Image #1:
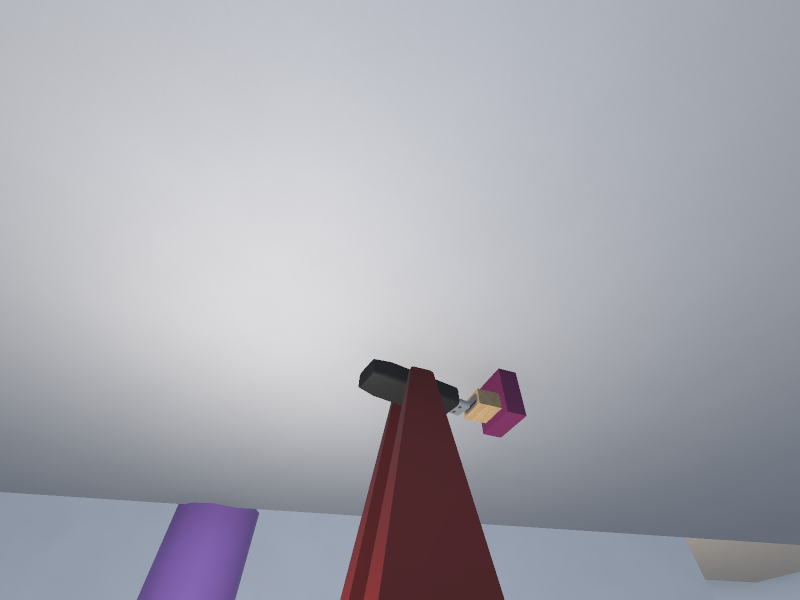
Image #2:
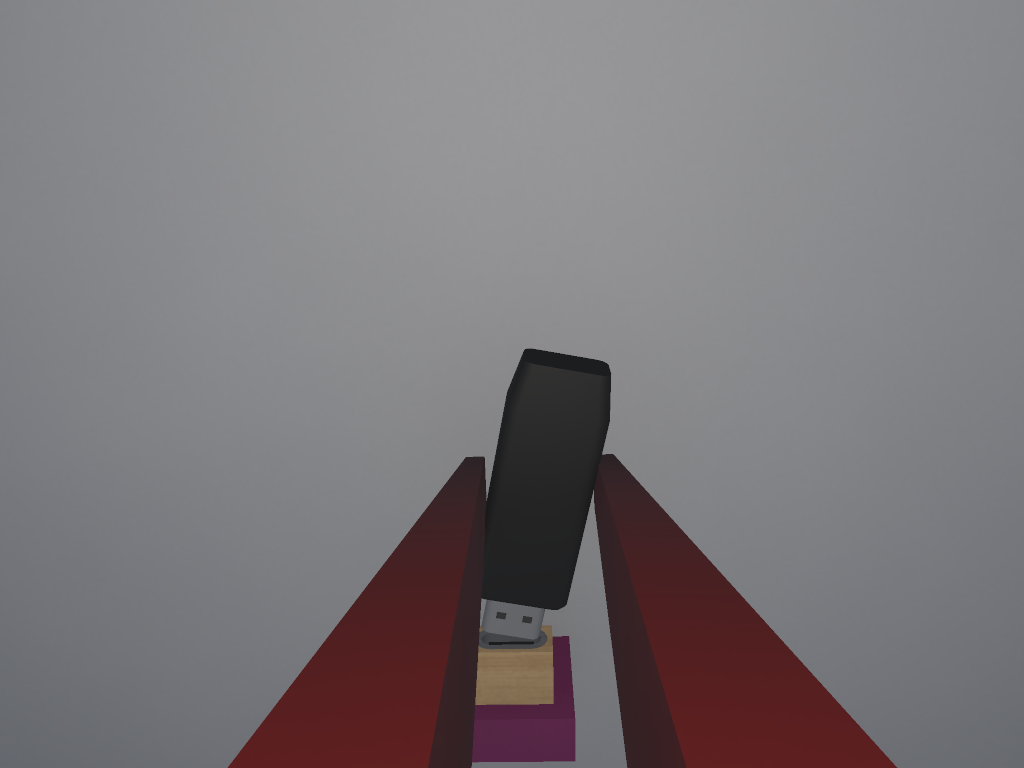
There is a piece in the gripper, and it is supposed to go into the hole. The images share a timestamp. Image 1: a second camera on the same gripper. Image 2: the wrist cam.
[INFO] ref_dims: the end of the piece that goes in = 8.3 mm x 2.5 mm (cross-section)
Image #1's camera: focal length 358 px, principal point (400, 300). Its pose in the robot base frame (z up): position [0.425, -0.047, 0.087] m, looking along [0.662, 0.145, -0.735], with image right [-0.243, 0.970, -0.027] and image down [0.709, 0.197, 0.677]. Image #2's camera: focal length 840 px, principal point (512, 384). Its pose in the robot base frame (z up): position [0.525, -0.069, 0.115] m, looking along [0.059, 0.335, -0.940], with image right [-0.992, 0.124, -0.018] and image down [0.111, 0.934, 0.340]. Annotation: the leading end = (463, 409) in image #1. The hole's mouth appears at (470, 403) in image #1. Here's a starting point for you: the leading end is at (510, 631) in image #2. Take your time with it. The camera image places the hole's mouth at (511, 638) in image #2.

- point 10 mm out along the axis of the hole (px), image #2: (509, 579)

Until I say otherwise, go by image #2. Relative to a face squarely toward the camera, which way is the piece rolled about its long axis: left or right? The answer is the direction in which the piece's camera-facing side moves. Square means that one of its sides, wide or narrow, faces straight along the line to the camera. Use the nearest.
right
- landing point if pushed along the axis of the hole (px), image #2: (510, 651)
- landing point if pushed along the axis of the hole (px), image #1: (471, 410)
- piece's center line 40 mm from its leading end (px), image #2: (565, 367)

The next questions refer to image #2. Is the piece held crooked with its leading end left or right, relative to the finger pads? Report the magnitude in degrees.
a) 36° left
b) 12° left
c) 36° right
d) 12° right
b
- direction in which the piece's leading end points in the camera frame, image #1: [0.85, 0.40, 0.34]
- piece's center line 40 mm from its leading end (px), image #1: (368, 374)

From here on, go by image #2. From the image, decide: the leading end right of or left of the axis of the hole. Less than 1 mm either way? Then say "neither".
neither
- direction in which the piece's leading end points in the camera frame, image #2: [-0.17, 0.92, 0.34]
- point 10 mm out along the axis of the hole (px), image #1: (446, 398)

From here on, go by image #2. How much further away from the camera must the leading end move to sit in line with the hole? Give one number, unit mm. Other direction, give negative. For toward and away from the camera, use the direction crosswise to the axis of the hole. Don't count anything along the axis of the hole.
+3

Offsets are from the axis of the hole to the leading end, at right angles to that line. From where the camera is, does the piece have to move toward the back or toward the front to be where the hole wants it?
back

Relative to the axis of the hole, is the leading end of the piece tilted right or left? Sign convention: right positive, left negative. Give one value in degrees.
-12

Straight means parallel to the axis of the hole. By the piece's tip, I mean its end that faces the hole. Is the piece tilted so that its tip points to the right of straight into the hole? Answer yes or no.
no

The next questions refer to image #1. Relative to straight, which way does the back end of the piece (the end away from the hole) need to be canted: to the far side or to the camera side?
Far side

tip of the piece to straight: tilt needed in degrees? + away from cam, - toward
-10°

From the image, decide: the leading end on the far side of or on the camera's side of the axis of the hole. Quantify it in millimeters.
camera's side, 2 mm
